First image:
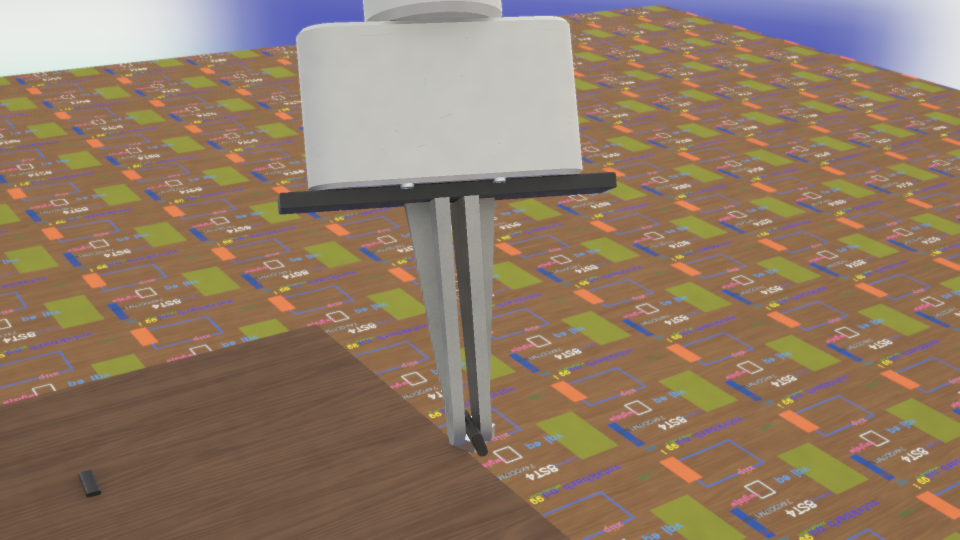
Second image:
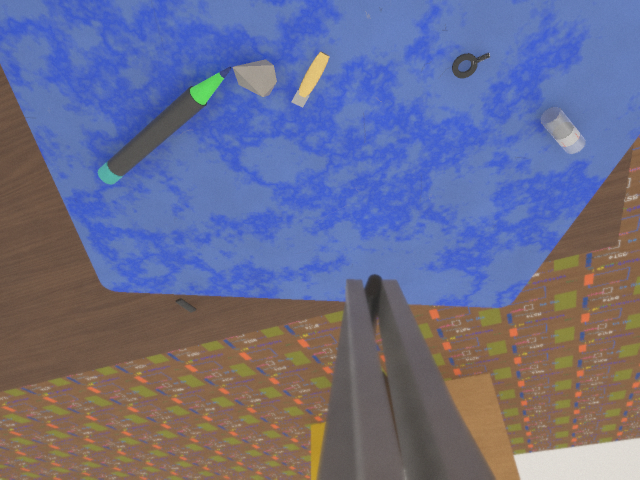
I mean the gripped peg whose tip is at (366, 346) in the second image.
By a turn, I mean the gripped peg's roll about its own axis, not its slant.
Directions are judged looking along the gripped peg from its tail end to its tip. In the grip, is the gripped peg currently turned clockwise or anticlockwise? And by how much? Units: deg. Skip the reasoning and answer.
18° clockwise
